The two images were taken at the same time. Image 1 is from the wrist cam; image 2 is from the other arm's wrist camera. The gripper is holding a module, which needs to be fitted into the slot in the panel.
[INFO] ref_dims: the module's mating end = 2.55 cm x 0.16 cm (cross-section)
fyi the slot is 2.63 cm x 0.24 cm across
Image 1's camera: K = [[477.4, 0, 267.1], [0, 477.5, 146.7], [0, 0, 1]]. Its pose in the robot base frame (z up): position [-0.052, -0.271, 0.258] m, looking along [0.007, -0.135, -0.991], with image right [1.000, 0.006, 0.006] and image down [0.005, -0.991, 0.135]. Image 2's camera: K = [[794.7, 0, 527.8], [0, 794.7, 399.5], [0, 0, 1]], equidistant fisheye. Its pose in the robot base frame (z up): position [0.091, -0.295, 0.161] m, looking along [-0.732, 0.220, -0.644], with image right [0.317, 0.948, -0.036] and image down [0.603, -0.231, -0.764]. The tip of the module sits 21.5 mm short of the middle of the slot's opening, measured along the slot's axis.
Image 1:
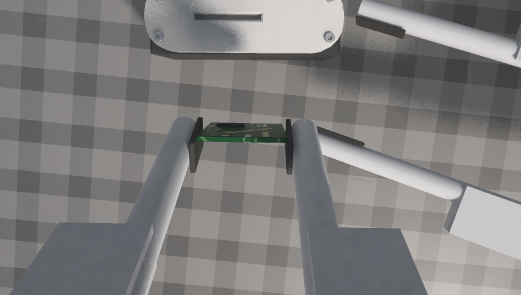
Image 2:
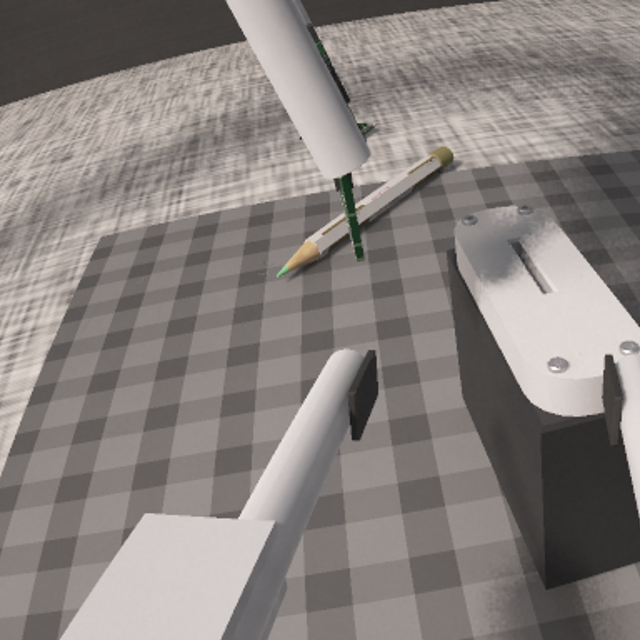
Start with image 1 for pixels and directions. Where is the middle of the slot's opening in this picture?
(227, 16)
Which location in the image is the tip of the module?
(246, 125)
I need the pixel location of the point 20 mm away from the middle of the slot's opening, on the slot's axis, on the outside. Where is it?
(223, 8)
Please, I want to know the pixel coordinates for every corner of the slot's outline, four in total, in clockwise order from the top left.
(194, 13), (261, 13), (261, 19), (194, 19)
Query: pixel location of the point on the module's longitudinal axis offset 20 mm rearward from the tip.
(244, 131)
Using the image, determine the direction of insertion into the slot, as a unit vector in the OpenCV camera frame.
[-0.01, -0.14, 0.99]
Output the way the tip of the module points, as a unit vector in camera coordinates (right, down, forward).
[-0.01, -0.15, 0.99]
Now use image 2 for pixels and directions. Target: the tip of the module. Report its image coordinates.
(353, 233)
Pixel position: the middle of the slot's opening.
(530, 264)
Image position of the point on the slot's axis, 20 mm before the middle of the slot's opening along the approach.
(527, 188)
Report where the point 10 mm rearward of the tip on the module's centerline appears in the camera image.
(345, 190)
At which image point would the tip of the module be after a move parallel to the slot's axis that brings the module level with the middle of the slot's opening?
(368, 318)
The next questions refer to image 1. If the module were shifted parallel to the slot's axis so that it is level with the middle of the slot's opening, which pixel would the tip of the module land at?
(248, 120)
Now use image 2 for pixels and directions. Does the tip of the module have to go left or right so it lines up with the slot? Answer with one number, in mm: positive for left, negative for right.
-38.6
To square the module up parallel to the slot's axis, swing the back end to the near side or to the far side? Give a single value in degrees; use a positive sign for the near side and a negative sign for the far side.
-0.5
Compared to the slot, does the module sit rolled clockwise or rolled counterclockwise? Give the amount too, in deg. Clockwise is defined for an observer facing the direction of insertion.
0.8° clockwise
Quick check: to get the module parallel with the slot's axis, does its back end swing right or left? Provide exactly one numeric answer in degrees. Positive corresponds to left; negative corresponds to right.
-0.8
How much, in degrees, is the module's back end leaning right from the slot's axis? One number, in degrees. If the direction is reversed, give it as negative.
-0.8
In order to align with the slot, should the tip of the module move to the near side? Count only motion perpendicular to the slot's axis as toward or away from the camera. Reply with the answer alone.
no
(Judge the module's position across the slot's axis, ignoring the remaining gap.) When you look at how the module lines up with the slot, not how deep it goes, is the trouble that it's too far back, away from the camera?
No
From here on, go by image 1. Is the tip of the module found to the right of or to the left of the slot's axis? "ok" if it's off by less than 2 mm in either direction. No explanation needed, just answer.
right
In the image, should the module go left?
Yes
